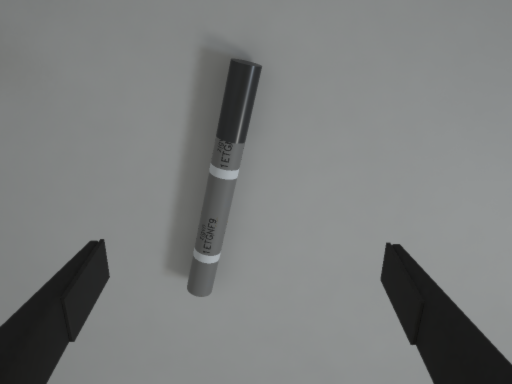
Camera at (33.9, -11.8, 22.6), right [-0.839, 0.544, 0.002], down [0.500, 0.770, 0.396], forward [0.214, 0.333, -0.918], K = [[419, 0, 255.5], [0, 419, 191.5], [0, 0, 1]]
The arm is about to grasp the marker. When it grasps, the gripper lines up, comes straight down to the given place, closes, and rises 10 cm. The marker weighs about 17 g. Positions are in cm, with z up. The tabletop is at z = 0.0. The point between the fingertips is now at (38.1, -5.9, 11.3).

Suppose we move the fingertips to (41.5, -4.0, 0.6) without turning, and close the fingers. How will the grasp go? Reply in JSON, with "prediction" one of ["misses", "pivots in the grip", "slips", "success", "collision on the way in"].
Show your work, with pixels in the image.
Open fingertips: (143, 209) and (292, 211)
Their height above the table: 0.6 cm
Way in: clear.
The fingers overlap it by 1.0 cm from their tips.
Width at the pads: 1.8 cm
Once gripped, the pads press on it head-on.
Weight: about 17 g
Center of mass: (220, 187), 1.5 cm horizontally from the middle of where it's gripped
The pads can hold that.
Answer: {"prediction": "success"}
